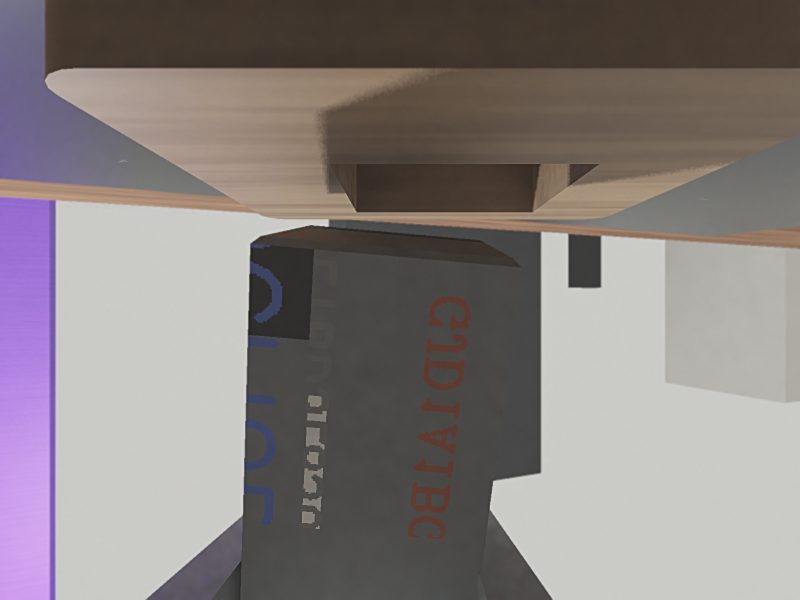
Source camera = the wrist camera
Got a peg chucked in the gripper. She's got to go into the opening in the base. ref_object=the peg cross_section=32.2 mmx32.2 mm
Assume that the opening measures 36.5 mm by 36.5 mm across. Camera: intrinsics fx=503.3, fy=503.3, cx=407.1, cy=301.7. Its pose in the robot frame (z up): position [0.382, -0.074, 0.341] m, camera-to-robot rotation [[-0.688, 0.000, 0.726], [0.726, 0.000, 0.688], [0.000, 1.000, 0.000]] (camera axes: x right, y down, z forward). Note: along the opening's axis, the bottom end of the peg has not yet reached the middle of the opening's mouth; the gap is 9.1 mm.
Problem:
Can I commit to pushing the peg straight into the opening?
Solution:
No. Tilt the peg's back end 5 deg right and 11 deg closer to the camera, pivoting on its leading end. Shift the peg 9.6 mm right and 11.4 mm farther from the camera. Then guide it straight in.
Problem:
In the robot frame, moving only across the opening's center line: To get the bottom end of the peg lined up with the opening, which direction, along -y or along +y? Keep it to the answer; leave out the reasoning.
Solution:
+y
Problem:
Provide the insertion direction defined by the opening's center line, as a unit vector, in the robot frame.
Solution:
[0.00, 0.00, -1.00]
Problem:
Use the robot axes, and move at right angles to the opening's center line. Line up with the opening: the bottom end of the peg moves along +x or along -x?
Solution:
+x
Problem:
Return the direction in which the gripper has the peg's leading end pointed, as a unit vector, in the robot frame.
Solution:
[-0.20, -0.07, -0.98]
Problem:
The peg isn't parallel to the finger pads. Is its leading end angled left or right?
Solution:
Right
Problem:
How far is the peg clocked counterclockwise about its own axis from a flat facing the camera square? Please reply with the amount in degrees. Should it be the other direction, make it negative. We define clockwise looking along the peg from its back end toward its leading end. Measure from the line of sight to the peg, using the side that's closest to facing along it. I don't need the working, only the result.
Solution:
+2
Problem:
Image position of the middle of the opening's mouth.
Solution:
(452, 193)
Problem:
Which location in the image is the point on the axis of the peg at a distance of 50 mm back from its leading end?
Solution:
(367, 535)
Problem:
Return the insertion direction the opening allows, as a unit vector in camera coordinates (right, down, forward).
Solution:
[0.00, -1.00, 0.00]
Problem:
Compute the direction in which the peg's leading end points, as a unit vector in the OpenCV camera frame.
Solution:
[0.09, -0.98, -0.19]
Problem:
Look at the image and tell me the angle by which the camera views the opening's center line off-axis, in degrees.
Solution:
78 deg
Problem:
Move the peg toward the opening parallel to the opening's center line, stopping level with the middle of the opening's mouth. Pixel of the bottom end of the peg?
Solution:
(392, 177)
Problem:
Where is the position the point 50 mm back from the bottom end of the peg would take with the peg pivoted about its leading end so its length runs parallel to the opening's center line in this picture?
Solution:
(392, 573)
